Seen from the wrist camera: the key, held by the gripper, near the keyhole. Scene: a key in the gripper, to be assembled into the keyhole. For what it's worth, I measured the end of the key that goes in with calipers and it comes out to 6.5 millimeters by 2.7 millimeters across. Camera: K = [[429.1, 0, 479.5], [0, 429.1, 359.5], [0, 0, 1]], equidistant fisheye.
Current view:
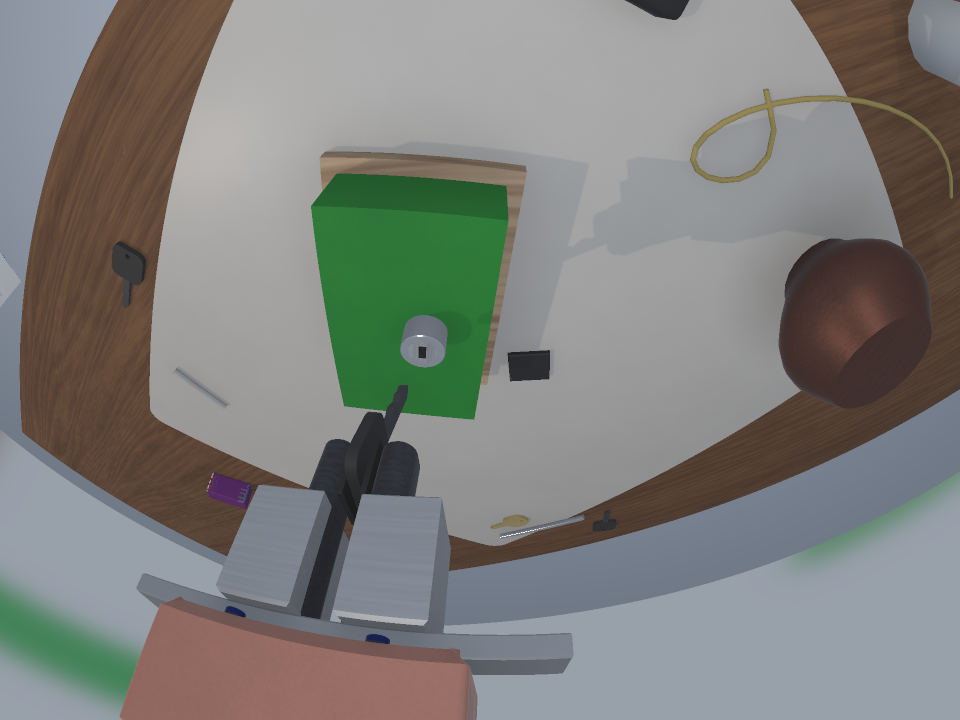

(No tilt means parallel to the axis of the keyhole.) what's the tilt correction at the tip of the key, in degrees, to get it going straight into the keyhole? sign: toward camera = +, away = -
+14°
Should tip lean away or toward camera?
toward
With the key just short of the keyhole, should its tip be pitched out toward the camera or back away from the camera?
Out toward the camera
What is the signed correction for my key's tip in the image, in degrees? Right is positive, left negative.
-9°
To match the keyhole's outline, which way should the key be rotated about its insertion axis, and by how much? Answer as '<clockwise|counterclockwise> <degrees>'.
clockwise 9
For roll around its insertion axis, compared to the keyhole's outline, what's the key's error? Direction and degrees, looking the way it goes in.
Counterclockwise 9°
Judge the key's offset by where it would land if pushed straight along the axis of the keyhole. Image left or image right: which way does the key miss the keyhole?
Image left
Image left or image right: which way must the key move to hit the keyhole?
Image right
